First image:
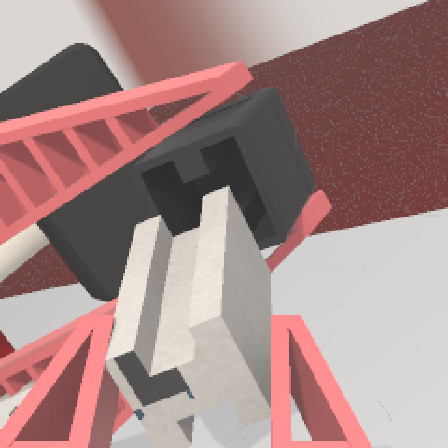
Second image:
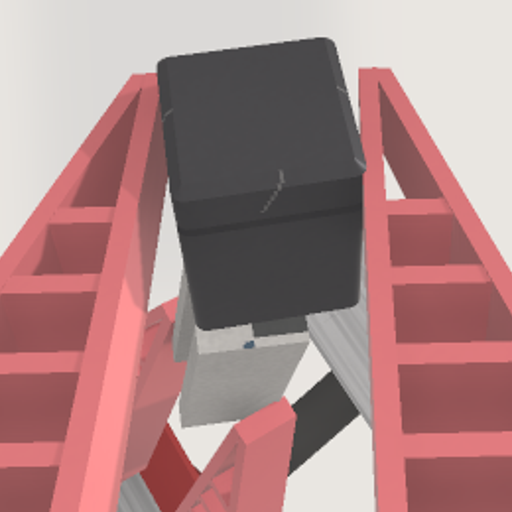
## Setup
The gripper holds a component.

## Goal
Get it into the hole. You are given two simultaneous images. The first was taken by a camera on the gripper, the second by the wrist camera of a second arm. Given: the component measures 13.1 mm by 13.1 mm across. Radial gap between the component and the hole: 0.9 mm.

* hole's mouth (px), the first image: (208, 204)
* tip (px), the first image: (204, 248)
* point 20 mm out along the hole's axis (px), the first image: (164, 259)
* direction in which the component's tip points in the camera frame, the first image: [0.01, -0.54, 0.84]
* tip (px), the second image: (247, 294)
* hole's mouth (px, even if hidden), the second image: (267, 249)
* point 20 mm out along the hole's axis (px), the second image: (274, 337)
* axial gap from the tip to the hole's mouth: 11.2 mm
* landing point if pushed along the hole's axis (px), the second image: (241, 242)
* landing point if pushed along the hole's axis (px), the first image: (225, 218)
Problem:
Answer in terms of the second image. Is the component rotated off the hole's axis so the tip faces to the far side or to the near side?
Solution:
near side
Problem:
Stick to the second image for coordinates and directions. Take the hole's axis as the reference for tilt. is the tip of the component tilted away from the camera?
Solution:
no
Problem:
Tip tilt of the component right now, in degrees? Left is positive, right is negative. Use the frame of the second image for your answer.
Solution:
-9.0°
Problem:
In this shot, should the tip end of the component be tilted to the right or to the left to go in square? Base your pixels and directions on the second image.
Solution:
It should be tilted to the left.
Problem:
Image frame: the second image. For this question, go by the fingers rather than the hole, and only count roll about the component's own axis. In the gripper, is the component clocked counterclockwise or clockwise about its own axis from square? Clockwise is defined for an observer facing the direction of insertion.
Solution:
counterclockwise
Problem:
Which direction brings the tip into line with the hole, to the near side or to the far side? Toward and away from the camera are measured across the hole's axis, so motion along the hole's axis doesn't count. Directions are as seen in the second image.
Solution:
near side
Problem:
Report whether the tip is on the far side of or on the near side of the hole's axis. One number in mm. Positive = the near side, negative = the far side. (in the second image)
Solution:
-1.3
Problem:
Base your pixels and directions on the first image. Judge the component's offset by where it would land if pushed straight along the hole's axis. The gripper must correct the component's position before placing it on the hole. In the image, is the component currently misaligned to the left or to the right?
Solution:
To the right
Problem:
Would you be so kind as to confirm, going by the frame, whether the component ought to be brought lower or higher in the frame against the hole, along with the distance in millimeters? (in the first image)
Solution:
Higher, 1.9 mm
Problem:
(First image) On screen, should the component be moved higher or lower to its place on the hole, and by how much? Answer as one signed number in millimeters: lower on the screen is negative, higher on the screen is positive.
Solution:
+1.9 mm
